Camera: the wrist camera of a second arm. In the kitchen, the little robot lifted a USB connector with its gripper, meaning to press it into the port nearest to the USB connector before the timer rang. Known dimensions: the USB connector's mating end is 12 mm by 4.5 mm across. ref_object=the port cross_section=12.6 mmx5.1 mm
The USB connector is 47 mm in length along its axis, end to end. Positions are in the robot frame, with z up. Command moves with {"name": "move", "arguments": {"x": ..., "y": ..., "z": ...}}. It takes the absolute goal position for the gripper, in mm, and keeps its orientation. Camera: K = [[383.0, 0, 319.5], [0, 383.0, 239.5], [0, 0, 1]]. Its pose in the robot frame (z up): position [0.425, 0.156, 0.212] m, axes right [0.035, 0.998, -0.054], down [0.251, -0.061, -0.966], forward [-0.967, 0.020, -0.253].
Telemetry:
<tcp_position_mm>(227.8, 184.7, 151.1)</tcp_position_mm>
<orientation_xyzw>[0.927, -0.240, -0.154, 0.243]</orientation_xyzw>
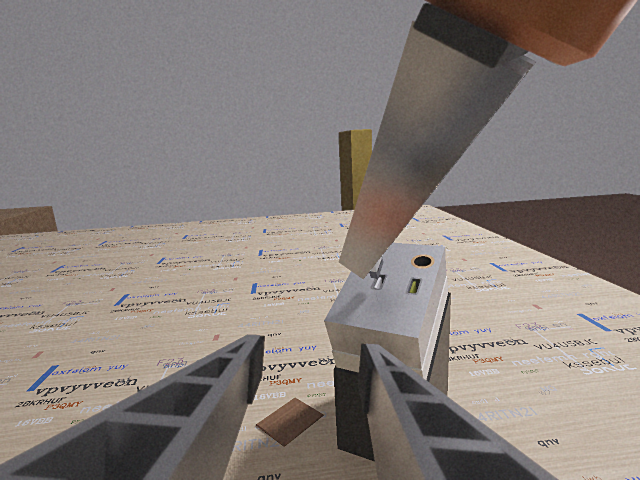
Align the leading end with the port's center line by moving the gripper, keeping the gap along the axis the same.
{"name": "move", "arguments": {"x": 227.8, "y": 184.6, "z": 151.1}}
